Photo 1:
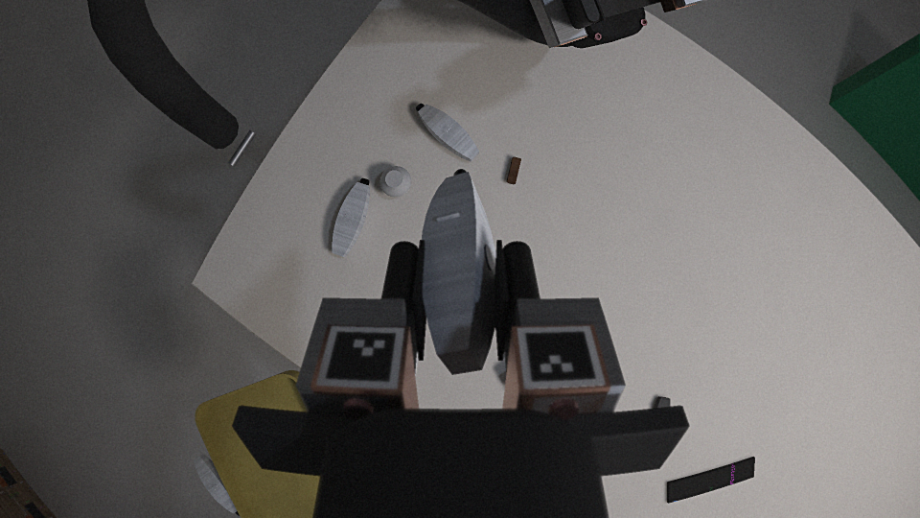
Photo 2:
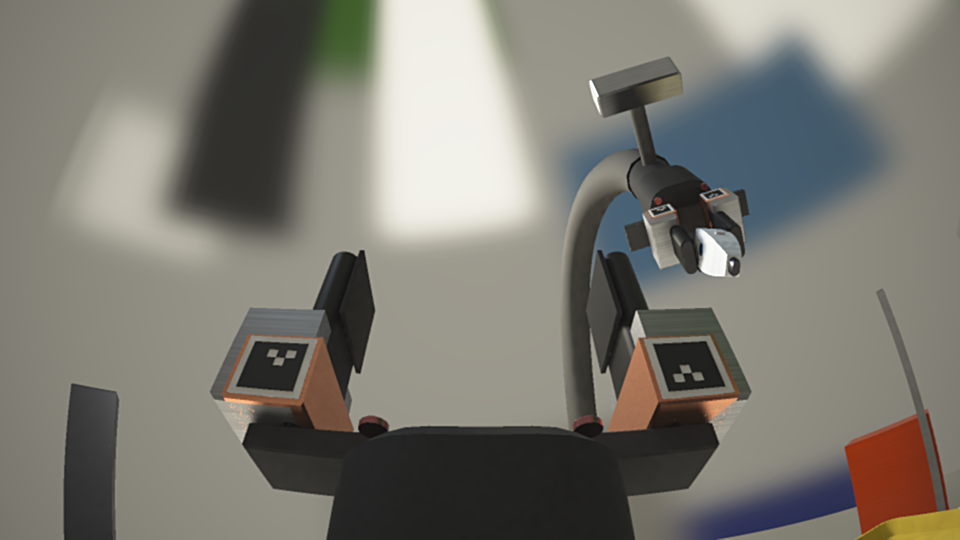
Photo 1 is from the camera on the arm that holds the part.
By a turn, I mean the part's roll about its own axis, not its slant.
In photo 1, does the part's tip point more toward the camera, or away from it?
Away

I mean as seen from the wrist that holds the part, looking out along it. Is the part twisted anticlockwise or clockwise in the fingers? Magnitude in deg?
19° anticlockwise
